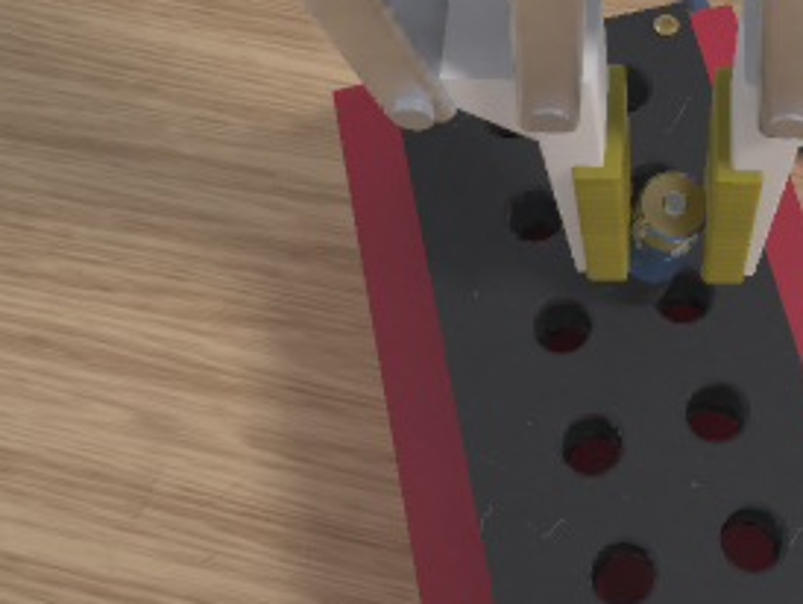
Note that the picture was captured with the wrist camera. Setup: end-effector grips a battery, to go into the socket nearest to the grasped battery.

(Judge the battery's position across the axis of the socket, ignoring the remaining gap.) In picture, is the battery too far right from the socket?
No
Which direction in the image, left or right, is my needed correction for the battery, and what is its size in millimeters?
Right, 7.9 mm
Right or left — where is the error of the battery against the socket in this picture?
Left
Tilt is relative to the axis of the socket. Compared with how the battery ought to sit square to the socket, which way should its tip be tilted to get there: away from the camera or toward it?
Toward it
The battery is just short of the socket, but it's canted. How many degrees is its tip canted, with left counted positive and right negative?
+7°
